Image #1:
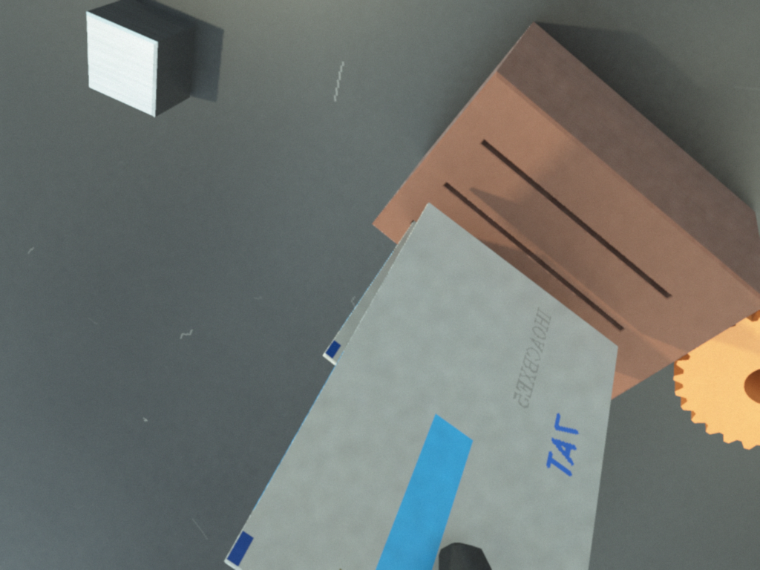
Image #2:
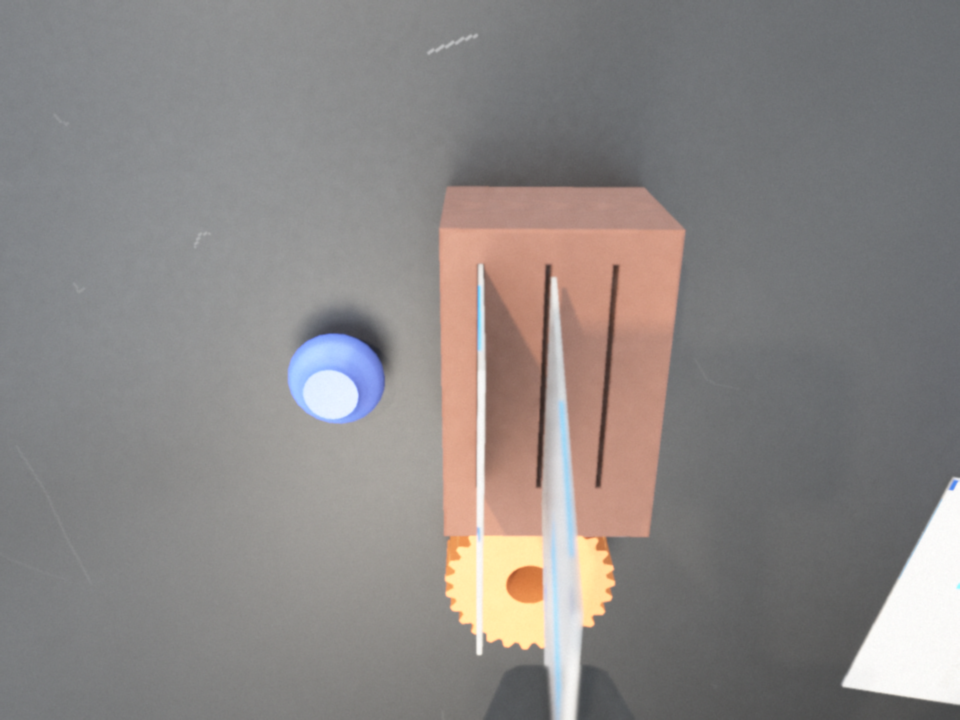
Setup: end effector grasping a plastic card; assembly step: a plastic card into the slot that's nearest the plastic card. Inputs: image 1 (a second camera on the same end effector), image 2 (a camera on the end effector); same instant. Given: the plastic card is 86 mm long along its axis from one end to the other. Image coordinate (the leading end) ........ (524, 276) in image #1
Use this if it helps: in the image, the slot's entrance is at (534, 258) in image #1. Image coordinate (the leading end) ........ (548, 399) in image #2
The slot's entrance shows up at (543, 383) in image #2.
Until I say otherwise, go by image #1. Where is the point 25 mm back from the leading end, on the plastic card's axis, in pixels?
(499, 353)
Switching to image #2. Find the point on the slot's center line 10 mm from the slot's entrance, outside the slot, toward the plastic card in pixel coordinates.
(547, 404)
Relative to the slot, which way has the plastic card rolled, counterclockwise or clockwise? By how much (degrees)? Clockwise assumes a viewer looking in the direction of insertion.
0°
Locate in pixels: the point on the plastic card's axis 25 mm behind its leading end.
(551, 469)
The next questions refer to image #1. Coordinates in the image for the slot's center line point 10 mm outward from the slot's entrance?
(526, 281)
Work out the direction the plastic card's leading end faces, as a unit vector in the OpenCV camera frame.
[0.35, -0.61, 0.71]
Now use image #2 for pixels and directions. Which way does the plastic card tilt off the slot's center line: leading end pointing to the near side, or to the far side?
near side
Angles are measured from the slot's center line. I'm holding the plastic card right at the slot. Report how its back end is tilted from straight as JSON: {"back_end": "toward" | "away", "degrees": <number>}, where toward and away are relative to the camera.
{"back_end": "away", "degrees": 2}
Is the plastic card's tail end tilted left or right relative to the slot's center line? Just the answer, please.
left
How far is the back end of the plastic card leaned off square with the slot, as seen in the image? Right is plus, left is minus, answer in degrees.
-4°
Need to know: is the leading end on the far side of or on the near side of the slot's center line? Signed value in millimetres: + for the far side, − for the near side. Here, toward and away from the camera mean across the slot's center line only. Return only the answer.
-1.0
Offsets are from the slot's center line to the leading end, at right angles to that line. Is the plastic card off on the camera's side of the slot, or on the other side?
the camera's side
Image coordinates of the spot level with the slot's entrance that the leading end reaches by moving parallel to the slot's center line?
(544, 379)
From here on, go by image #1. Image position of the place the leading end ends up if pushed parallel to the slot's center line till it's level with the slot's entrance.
(532, 254)
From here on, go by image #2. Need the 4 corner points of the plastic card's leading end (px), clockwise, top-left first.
(551, 284), (555, 284), (545, 498), (541, 498)
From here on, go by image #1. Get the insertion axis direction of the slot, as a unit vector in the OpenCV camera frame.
[0.36, -0.54, 0.76]
